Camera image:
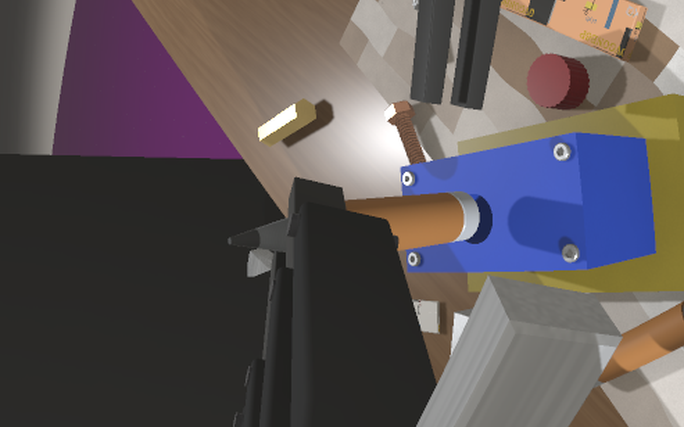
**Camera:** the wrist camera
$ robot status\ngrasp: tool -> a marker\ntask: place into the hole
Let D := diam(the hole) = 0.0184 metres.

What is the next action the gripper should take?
Tilt the marker's rear end 2 degrees up in the image and 3 degrees away from the camera, pivoting on its leading end. Shift the marker 1.5 mm down in the image and 6.4 mm away from the camera. Then slide it straight in.
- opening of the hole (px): (473, 219)
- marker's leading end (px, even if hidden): (462, 215)
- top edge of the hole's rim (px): (472, 193)
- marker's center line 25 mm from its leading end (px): (411, 221)
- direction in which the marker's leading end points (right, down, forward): [0.81, -0.01, 0.59]
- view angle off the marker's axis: 40 degrees
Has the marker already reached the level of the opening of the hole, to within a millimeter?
no
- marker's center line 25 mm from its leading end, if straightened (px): (408, 218)
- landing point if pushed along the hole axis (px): (486, 213)
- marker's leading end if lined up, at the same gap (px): (449, 220)
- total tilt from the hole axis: 4 degrees
